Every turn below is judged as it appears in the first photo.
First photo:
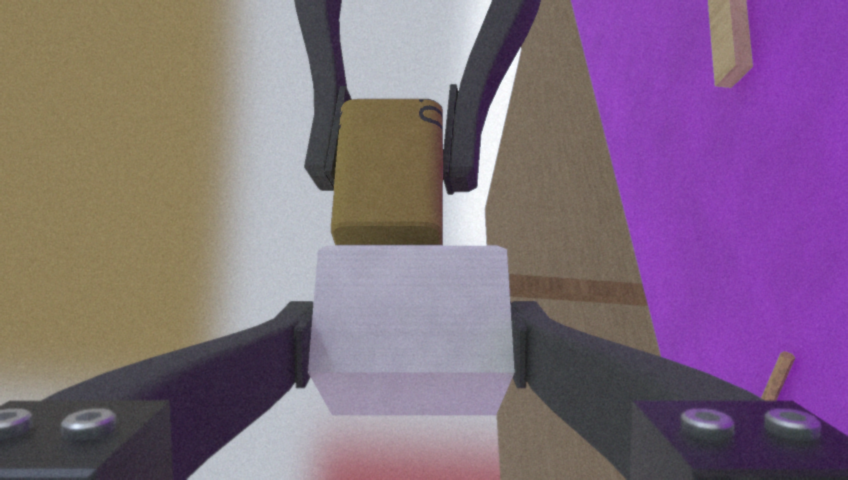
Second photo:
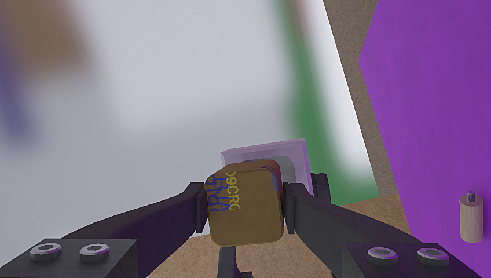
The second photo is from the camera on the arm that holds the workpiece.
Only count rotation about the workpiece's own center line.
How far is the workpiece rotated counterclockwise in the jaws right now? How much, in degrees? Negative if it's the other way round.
-7
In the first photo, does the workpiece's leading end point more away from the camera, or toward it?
toward
